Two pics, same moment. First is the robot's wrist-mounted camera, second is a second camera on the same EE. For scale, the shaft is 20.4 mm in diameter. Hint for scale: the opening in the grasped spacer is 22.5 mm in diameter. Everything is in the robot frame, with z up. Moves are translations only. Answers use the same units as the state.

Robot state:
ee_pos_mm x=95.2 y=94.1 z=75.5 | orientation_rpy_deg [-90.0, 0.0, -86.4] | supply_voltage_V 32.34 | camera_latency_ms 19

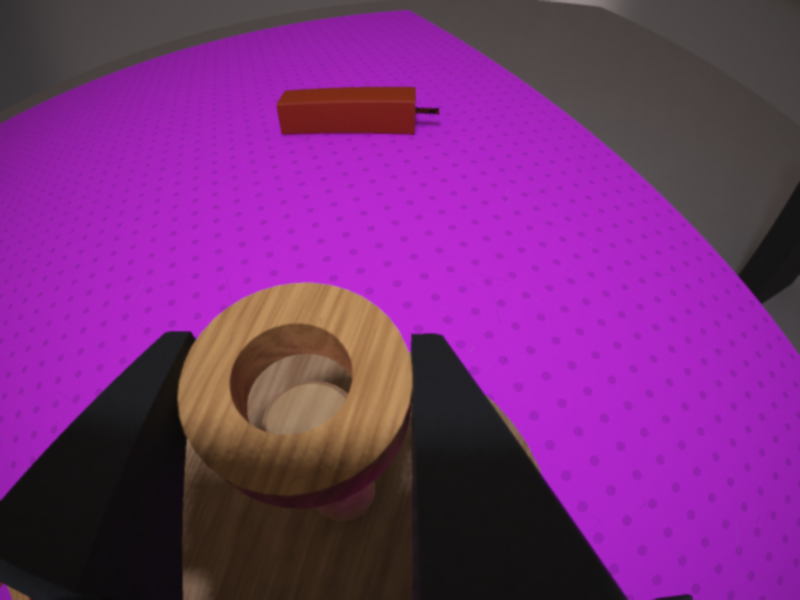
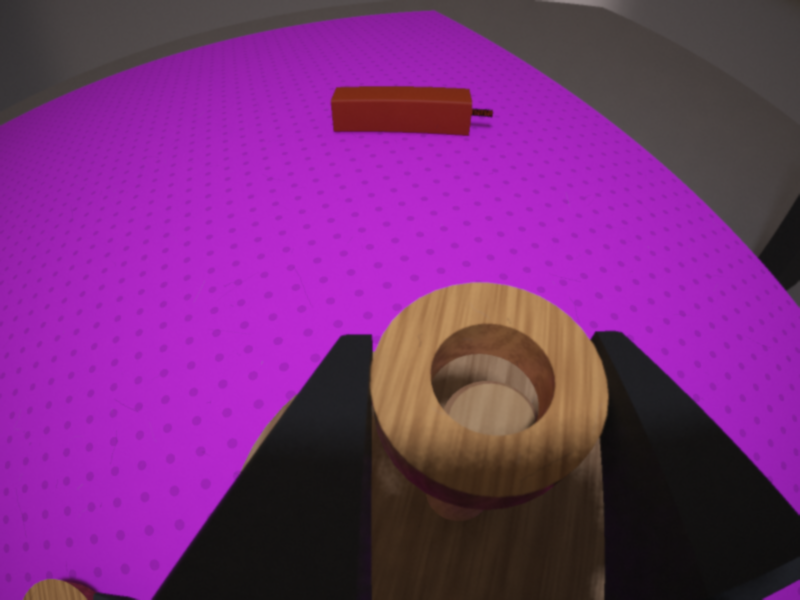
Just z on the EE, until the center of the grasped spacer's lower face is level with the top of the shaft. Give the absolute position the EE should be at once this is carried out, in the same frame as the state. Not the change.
x=95.2 y=94.1 z=74.0
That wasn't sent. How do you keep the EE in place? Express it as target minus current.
x=0.0 y=0.0 z=0.0
